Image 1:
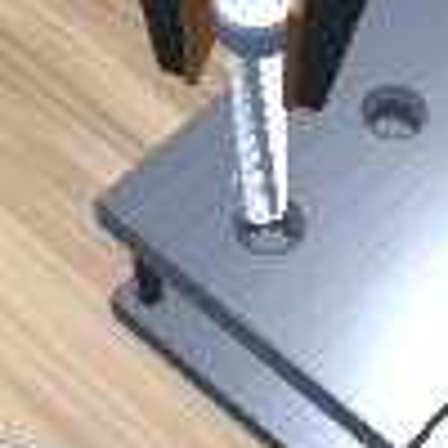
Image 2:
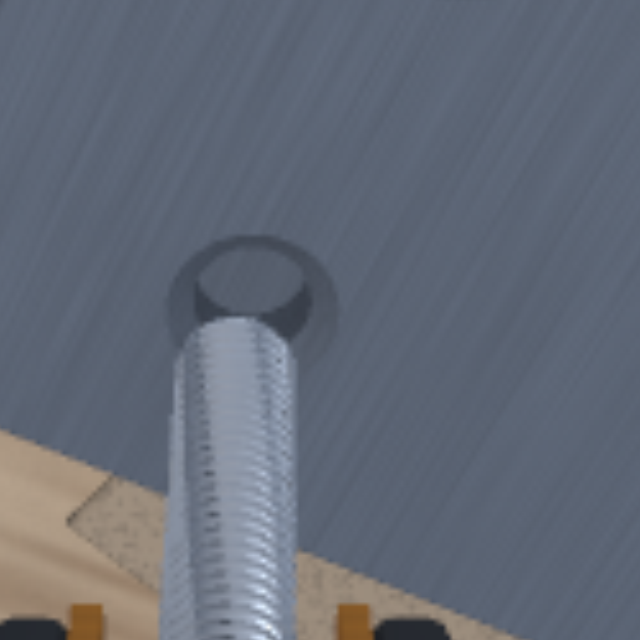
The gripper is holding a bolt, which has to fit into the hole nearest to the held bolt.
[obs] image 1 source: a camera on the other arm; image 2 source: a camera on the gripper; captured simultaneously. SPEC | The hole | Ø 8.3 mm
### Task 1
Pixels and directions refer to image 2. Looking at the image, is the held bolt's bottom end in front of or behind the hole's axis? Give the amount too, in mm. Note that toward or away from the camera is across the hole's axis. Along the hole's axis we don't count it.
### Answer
1 mm behind

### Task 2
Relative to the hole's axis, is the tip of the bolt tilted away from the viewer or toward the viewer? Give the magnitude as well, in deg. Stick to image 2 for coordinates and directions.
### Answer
0.9 deg toward

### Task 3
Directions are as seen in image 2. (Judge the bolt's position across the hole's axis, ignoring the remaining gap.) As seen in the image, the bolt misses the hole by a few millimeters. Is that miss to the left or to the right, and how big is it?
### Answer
To the left, 1 mm

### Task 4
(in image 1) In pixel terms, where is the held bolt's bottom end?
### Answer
x=261, y=205

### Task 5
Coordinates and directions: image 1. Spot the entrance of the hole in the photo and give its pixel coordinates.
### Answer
x=269, y=224

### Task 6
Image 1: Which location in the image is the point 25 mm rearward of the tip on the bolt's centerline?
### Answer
x=259, y=115

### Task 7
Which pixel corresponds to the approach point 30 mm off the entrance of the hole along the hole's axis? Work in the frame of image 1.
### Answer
x=272, y=117

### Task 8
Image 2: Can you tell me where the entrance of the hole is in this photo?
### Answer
x=252, y=313

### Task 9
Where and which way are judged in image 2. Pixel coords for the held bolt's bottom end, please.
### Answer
x=235, y=364

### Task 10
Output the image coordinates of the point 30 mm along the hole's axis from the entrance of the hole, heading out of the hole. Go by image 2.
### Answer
x=258, y=547

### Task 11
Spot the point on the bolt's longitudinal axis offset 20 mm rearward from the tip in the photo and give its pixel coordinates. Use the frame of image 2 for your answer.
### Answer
x=230, y=527

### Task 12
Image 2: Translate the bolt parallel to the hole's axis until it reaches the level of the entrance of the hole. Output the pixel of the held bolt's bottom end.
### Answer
x=235, y=321

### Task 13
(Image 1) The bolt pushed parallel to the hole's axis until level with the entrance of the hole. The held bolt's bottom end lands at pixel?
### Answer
x=261, y=226

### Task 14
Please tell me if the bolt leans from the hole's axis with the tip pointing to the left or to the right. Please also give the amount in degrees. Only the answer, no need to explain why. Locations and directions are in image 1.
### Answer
1.4 deg right

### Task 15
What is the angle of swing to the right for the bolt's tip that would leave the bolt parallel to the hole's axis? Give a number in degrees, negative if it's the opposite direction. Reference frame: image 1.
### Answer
-1.4
